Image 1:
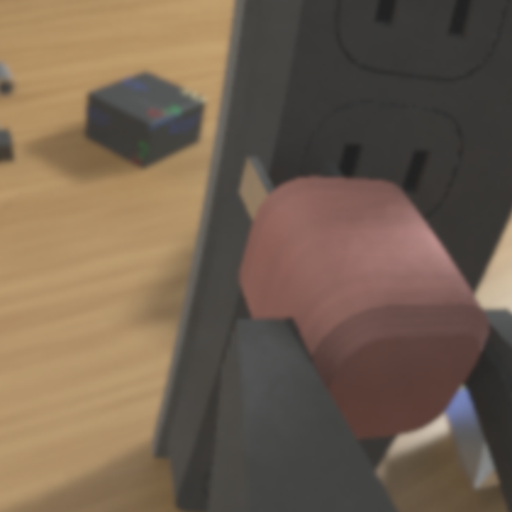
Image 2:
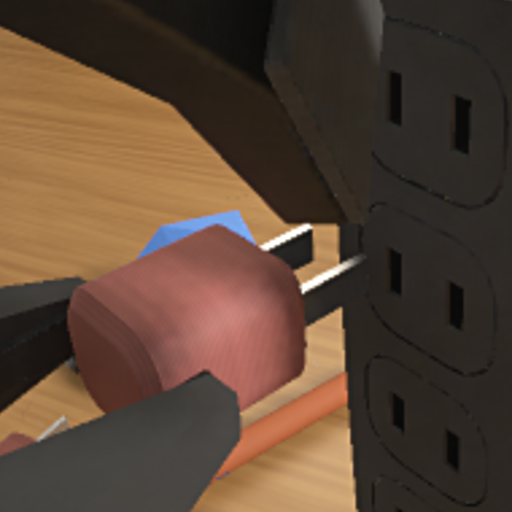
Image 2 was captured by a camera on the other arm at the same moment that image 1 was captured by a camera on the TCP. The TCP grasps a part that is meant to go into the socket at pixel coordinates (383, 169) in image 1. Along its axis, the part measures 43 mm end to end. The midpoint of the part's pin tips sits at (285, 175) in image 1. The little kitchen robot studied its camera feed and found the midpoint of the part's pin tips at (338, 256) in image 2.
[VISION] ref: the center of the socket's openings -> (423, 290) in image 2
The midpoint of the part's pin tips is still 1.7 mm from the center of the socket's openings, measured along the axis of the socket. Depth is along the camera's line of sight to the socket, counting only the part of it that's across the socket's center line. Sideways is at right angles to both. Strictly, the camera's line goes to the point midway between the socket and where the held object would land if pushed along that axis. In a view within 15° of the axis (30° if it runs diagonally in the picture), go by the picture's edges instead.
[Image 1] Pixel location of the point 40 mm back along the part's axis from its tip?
(388, 371)
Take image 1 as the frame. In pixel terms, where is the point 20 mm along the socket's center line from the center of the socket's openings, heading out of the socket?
(432, 247)
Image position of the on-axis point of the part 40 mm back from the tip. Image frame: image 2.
(124, 370)
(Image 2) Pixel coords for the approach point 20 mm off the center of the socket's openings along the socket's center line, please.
(316, 347)
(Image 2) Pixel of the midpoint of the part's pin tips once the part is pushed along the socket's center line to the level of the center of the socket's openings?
(346, 252)
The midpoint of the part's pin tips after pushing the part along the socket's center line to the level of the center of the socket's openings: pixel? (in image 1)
(282, 168)
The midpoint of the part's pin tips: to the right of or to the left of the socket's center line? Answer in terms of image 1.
left
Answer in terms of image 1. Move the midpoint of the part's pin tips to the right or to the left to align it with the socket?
right
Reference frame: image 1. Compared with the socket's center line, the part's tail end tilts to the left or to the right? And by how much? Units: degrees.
right, 3 degrees
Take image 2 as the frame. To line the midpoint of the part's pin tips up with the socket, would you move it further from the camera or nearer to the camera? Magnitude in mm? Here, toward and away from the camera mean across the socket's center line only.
nearer, 14.2 mm
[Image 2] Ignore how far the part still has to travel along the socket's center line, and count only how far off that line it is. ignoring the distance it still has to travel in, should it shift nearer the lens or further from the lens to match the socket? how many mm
nearer the lens, 14.2 mm
